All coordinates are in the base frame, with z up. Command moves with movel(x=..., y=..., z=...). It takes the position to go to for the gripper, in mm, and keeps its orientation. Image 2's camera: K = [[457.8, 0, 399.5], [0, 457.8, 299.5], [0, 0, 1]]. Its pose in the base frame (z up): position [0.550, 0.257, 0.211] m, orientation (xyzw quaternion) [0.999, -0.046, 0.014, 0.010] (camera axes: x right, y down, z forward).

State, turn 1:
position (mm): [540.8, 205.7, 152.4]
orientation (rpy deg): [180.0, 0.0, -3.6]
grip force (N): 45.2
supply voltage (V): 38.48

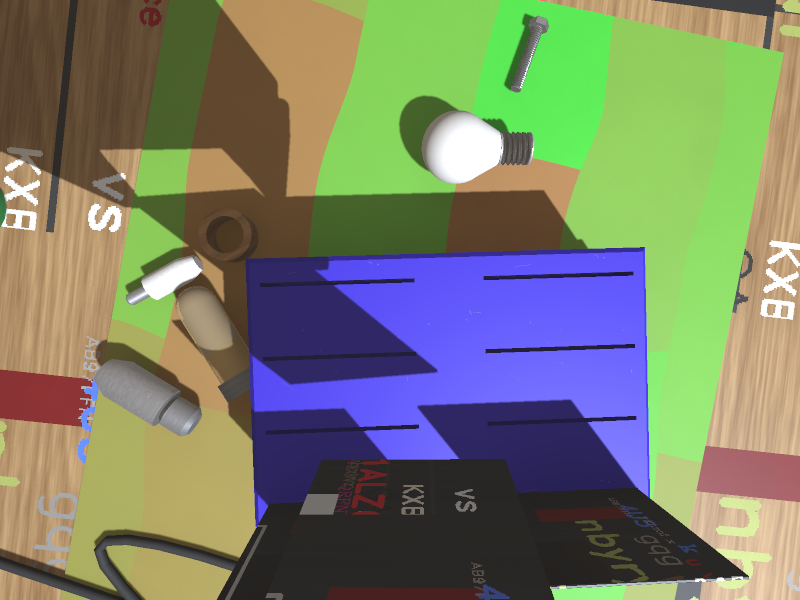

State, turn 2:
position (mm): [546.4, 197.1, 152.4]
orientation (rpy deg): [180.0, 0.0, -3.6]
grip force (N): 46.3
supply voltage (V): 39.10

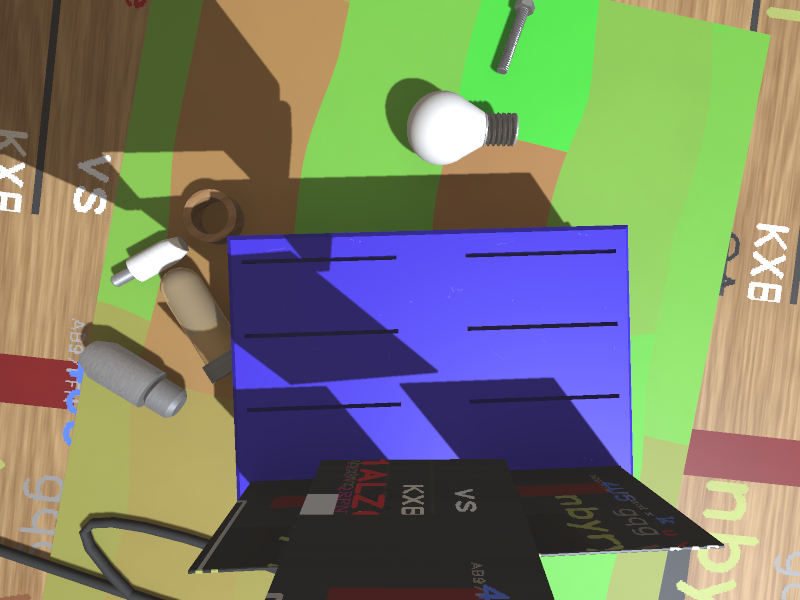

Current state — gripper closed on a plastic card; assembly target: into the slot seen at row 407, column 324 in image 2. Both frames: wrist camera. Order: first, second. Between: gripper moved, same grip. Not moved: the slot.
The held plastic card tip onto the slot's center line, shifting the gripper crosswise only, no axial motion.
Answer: movel(x=517.5, y=208.2, z=152.4)

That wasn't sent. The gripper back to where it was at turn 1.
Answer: movel(x=540.8, y=205.7, z=152.4)
